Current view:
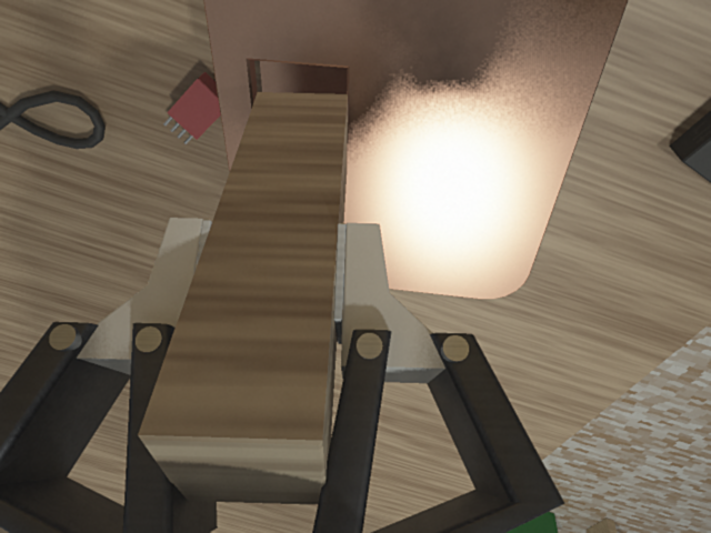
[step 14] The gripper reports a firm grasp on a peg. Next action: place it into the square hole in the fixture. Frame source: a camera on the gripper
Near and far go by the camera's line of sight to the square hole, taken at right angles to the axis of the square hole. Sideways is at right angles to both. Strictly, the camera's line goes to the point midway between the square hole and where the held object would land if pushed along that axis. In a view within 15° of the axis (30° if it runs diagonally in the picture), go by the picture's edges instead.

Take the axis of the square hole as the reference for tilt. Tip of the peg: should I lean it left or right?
Right.
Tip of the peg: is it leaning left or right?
Left.
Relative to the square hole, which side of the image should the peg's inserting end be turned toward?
Right
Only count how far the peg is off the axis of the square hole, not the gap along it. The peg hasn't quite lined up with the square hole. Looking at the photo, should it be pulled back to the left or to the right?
It should be pulled back to the left.
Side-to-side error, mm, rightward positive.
4 mm
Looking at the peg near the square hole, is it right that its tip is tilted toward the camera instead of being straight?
Yes
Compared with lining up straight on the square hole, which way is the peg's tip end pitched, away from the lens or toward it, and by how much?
Toward the lens, 2°
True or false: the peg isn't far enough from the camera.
False
